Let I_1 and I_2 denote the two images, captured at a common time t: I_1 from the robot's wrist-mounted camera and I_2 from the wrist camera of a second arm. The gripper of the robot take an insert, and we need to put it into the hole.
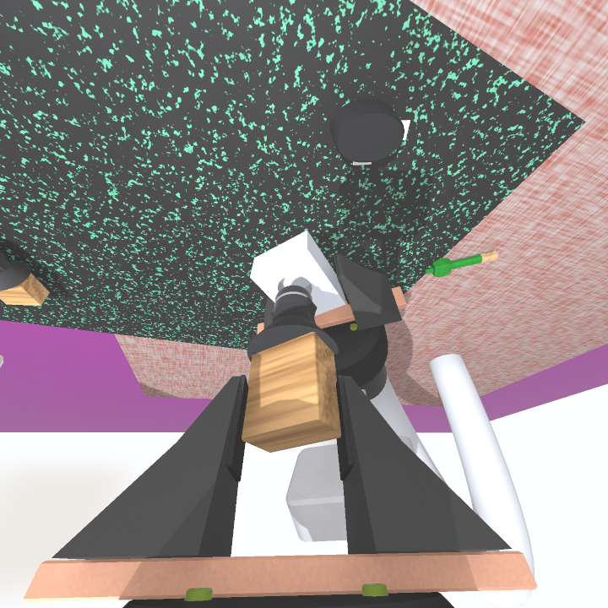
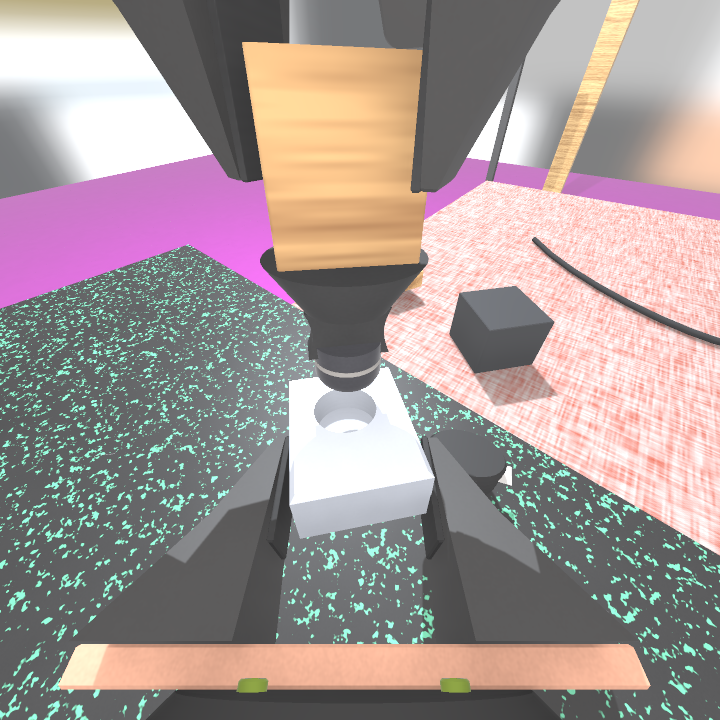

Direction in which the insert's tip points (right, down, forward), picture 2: [0.00, 0.81, 0.59]

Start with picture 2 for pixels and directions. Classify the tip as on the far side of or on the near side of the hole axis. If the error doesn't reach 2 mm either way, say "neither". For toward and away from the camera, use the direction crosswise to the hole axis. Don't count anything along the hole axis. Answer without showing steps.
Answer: Far side

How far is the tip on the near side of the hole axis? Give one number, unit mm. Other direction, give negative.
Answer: -3.4
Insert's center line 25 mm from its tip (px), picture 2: (345, 288)
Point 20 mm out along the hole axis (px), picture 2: (340, 352)
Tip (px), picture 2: (347, 373)
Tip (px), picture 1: (293, 297)
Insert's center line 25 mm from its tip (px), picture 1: (293, 338)
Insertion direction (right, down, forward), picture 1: [0.01, -0.72, 0.69]

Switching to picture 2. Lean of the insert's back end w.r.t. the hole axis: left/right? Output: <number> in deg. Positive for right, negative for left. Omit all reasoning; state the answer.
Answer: 2
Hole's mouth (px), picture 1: (294, 288)
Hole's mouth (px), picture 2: (345, 408)
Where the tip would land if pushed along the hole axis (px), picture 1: (294, 283)

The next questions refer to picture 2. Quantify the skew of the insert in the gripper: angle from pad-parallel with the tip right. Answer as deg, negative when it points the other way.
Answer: 0
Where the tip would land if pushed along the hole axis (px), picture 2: (349, 399)

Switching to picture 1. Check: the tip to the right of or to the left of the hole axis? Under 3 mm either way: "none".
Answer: none

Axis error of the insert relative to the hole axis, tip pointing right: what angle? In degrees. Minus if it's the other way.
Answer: -1

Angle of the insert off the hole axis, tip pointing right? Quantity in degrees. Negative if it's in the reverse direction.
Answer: -1
